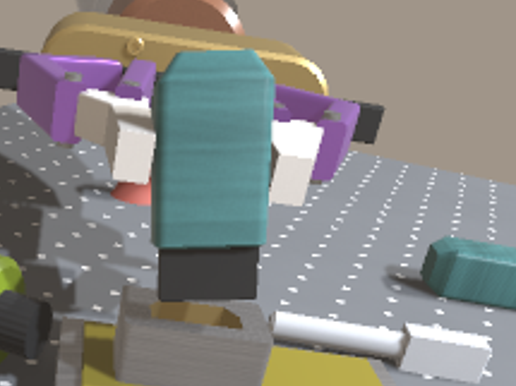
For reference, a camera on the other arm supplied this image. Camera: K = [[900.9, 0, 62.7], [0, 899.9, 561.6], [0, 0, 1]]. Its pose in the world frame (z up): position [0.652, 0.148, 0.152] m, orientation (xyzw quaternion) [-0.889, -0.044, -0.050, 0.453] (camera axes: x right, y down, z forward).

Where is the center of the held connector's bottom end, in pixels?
[204, 297]
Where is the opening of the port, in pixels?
[195, 313]
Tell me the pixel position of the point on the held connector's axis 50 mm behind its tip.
[211, 67]
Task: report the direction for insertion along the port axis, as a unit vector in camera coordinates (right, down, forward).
[-0.13, 0.80, 0.58]
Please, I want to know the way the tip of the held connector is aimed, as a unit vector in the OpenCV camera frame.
[0.03, 0.92, 0.39]
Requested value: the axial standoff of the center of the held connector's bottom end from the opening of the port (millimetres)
7 mm
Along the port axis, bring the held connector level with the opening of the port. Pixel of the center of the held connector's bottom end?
[198, 325]
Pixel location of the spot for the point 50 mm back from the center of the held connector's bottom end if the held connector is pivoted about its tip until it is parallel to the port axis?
[255, 70]
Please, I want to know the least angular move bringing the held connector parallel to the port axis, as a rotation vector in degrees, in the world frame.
[13, 9, 0]
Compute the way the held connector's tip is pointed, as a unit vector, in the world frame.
[0.16, -0.23, -0.96]
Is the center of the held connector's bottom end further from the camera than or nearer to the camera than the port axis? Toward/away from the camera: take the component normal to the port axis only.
Nearer
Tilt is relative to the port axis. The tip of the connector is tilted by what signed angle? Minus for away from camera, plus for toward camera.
+11.6°
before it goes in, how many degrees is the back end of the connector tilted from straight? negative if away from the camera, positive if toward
-11.6°
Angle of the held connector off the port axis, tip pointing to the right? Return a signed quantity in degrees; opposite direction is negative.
11.2
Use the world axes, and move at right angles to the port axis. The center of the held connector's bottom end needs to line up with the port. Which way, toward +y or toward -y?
+y
